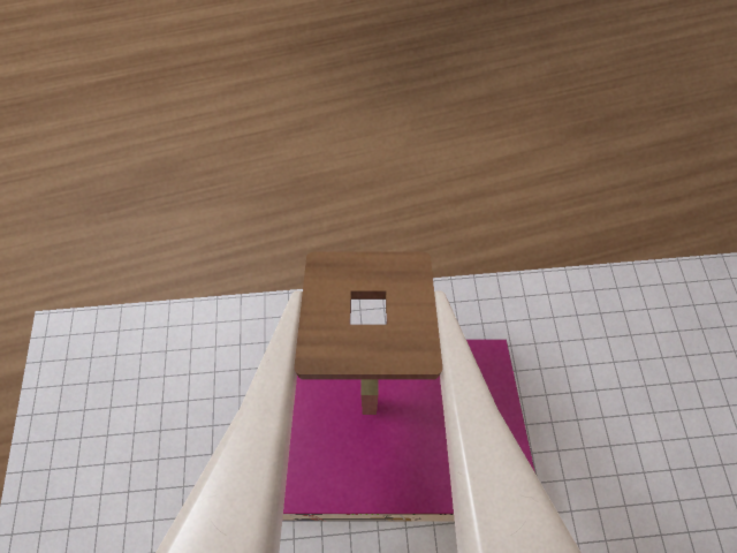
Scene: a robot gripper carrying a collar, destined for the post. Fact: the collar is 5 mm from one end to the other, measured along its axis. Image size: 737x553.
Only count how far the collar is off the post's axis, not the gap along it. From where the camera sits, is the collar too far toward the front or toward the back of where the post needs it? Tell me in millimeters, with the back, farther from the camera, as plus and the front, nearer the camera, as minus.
+11.7 mm
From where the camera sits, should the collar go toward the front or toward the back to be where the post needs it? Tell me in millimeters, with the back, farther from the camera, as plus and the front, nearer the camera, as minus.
-11.7 mm
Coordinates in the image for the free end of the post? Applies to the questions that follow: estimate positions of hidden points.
(369, 386)
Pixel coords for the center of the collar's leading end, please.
(368, 315)
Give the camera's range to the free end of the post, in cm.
13.3 cm
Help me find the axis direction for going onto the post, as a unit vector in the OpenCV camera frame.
[0.00, 0.53, 0.85]
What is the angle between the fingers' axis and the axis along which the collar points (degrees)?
90.0°
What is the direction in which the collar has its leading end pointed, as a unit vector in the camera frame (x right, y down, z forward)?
[0.00, 0.53, 0.85]
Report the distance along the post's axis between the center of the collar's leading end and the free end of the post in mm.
Hard to tell when looking along the axis: probably 27 to 42 mm. A look from the side would help.
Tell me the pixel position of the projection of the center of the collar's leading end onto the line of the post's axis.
(369, 353)
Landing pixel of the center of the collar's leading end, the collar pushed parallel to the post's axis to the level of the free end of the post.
(368, 354)
